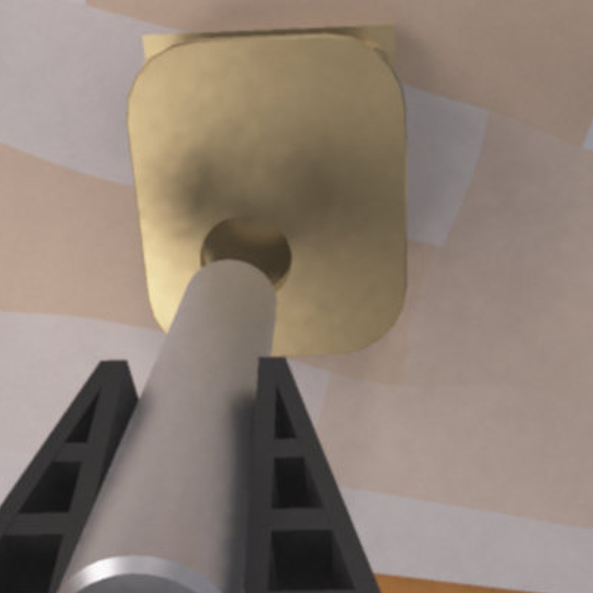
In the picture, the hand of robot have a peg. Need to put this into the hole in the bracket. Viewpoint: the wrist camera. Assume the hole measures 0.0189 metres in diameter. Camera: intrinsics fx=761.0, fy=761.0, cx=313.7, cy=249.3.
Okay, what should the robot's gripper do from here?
It's lined up and straight, so push it straight in.
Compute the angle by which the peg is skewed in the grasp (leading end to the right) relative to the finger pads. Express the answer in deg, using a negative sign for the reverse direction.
0
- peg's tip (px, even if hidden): [231, 301]
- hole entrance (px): [245, 259]
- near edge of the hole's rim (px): [257, 217]
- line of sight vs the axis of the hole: 21°
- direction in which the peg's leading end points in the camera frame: [0.00, -0.33, 0.94]
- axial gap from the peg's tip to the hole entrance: 21 mm
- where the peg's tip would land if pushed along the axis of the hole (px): [241, 261]
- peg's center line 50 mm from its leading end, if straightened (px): [185, 469]
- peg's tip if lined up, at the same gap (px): [235, 299]
